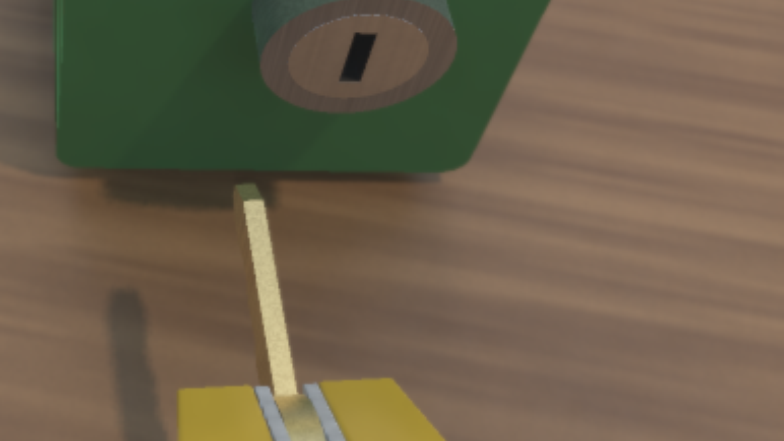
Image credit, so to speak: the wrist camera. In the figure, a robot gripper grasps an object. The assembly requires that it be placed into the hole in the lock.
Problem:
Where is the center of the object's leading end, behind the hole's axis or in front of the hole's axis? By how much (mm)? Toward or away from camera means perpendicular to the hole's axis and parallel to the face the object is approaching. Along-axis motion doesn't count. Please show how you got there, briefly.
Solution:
Tip at (243, 189), hole at (357, 57)
Gap along the axis ≈ 10.2 mm
Pushed straight in, it lands at (232, 104)
Its miss has a component of 28.5 px away from the viewer
Scale that way ≈ 5.74 px/mm
Offset = 28.5 / 5.74 = 5.0 mm
Answer: 5.0 mm behind

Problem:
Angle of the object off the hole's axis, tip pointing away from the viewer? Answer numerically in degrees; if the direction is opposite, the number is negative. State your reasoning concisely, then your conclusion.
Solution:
If it were straight, the object would be seen about 59° from end-on
It's seen about 65° from end-on
Its tail end leans 65 - 59 = 6° away from the viewer, so its tip points toward the viewer
Answer: -6

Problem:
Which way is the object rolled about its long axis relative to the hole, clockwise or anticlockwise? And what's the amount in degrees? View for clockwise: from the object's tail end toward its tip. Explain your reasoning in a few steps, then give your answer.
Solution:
Across its tip, its midline runs from (234, 190) to (253, 189)
Matched to the hole, that would run from (234, 189) to (253, 189)
So it's rolled about 2° anticlockwise
Answer: 2 degrees anticlockwise
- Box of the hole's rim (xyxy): [338, 32, 377, 81]
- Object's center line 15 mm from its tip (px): (268, 339)
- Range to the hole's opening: 13.1 cm
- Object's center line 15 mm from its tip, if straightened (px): (262, 333)
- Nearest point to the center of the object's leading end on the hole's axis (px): (376, 144)
